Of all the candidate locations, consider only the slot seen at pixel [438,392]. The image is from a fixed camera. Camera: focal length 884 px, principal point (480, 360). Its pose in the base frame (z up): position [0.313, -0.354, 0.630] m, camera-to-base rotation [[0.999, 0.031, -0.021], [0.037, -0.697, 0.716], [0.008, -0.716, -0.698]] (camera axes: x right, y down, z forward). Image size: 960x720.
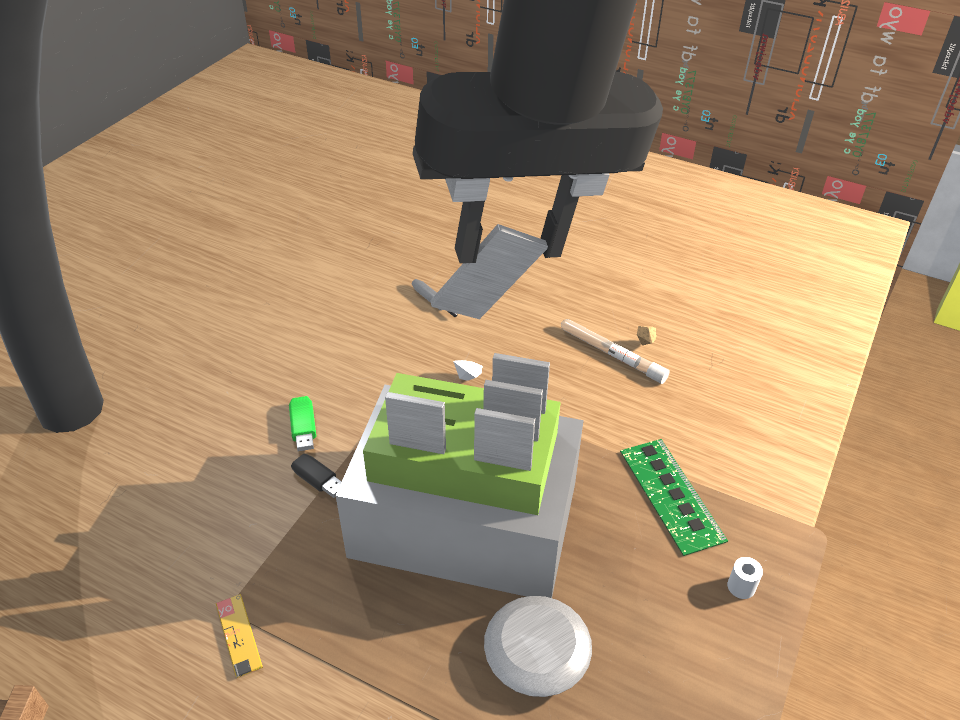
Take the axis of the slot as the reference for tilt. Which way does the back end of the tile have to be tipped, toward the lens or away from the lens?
Away from the lens
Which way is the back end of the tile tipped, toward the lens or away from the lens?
Toward the lens
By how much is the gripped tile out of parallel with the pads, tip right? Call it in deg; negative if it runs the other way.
-25
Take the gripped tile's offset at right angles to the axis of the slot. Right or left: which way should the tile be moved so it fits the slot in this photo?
left
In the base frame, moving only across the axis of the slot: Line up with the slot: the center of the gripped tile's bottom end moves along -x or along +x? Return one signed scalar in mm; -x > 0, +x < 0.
11.7
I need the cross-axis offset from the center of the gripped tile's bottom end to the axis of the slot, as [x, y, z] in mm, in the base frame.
[-11.7, -0.4, 0.0]
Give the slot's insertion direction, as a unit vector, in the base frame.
[0.00, 0.00, -1.00]
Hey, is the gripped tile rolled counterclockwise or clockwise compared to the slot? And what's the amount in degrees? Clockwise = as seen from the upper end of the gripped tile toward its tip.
Counterclockwise, 28 deg
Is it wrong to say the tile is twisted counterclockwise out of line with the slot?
No
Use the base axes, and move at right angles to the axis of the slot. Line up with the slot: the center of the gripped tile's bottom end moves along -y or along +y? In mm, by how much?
-y, 0.4 mm
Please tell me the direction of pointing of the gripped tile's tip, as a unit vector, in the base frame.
[-0.55, 0.03, -0.83]
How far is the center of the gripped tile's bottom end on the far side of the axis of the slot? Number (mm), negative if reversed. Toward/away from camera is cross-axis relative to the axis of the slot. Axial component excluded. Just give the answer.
-0.5
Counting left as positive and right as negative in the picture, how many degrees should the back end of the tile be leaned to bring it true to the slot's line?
33°
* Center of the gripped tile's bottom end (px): (455, 310)
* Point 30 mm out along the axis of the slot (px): (436, 358)
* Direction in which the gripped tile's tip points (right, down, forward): [-0.56, 0.56, 0.62]
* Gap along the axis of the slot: 69.6 mm
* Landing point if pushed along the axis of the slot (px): (456, 392)
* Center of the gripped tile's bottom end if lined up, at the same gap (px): (435, 310)
